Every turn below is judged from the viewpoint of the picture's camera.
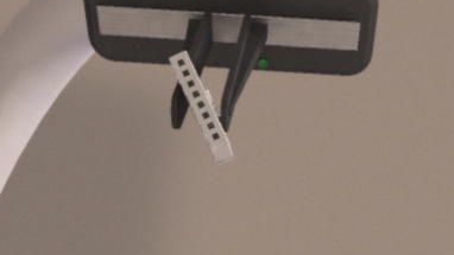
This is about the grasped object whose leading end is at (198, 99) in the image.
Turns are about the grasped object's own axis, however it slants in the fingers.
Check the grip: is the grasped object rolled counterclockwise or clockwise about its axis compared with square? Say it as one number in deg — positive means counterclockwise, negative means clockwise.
+28

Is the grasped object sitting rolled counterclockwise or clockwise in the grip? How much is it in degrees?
Counterclockwise, 28°
